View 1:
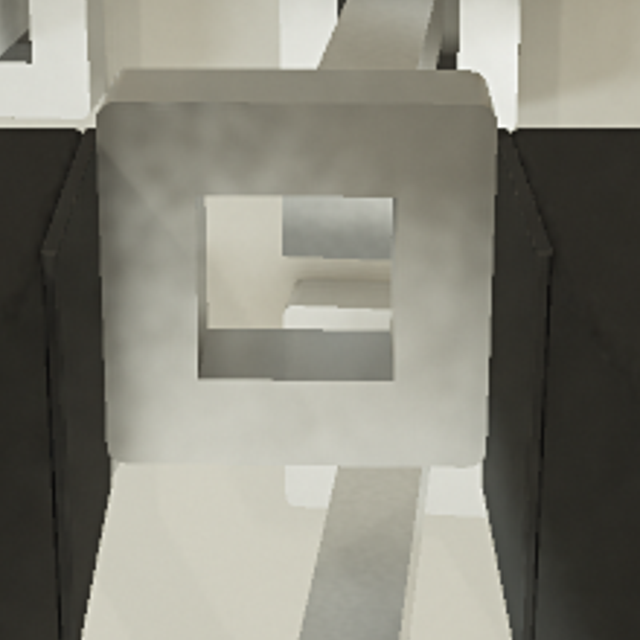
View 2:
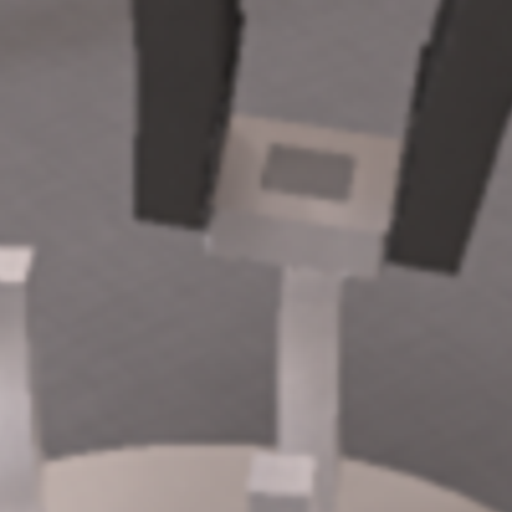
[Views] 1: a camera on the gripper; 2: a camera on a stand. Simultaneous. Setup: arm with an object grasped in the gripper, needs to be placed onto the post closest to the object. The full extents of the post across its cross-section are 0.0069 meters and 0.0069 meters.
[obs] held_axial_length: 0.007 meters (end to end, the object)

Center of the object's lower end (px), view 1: (299, 243)
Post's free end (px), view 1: (338, 205)
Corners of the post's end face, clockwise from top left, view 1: (281, 148), (396, 152), (395, 261), (282, 256)
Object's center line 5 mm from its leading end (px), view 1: (296, 277)
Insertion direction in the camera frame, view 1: [0.13, -0.30, 0.94]
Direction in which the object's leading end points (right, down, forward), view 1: [0.02, -0.30, 0.95]
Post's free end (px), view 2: (312, 282)
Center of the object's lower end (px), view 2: (302, 220)
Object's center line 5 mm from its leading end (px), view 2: (307, 185)
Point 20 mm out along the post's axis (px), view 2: (314, 138)
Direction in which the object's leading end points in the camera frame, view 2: [-0.11, 0.78, 0.61]
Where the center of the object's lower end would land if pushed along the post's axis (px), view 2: (301, 278)
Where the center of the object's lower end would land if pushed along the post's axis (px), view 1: (316, 194)
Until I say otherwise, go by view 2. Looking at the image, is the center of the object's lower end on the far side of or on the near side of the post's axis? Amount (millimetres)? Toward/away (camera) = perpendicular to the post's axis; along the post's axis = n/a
0.8 mm to the far side
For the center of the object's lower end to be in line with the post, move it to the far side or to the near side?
Near side
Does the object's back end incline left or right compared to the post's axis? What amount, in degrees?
6 deg right
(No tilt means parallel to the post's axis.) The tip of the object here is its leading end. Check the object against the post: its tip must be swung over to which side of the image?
Right
